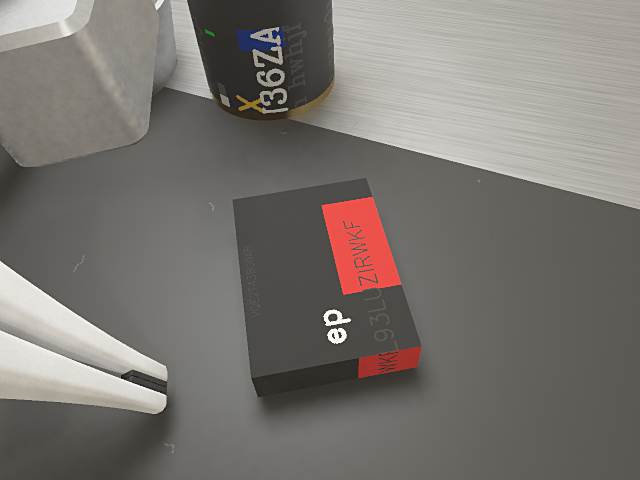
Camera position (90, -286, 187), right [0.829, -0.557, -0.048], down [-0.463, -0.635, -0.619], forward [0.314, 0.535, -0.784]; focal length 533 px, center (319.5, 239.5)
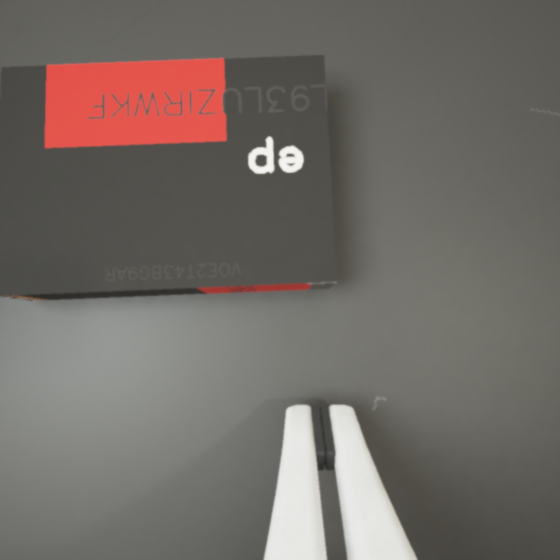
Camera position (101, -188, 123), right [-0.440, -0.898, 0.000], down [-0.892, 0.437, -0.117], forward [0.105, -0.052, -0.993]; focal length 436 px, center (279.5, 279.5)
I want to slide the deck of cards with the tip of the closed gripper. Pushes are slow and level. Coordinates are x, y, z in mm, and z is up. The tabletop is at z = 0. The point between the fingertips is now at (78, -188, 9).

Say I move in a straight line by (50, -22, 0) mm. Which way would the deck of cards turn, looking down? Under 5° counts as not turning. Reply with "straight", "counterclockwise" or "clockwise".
counterclockwise
